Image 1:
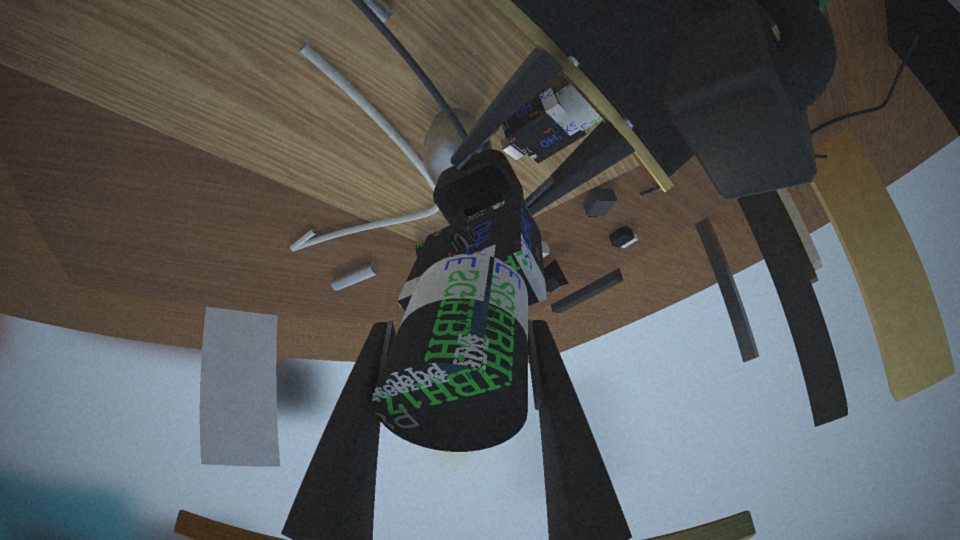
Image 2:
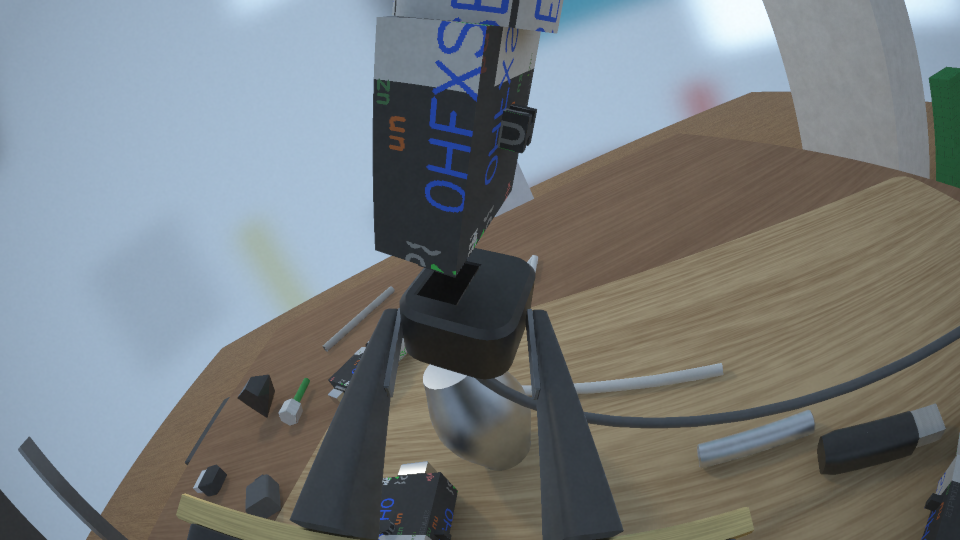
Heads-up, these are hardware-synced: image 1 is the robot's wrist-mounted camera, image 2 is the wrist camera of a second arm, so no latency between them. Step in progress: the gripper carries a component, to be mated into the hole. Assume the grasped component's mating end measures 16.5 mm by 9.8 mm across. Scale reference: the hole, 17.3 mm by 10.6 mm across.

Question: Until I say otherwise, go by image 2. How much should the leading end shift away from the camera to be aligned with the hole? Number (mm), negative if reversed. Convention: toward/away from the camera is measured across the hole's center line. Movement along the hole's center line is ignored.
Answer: +0.1
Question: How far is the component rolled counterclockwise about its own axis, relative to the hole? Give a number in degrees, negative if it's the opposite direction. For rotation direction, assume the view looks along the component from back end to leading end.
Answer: -0.1
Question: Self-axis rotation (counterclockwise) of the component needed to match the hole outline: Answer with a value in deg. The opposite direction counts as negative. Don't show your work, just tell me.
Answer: +0.1
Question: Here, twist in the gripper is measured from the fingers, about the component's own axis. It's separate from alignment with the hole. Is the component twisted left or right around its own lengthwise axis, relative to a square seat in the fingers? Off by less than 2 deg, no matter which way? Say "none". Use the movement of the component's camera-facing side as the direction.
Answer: right
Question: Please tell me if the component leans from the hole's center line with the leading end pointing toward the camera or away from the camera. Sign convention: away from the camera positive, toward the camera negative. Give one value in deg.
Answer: +3.0
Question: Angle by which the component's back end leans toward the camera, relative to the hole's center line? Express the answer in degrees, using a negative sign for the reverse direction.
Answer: +3.0
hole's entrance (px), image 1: (486,212)
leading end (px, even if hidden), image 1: (485,221)
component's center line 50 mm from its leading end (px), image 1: (471,290)
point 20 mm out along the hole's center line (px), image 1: (484,237)
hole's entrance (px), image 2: (449,278)
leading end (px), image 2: (449,254)
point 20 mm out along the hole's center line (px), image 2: (448,209)
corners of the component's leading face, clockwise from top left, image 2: (444,233), (477,243), (455,277), (418,265)
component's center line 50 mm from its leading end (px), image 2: (473,44)
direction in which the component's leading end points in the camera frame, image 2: [-0.13, 0.77, 0.62]
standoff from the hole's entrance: 7.7 mm
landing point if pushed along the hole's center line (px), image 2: (449,278)
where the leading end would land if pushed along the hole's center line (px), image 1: (486,212)
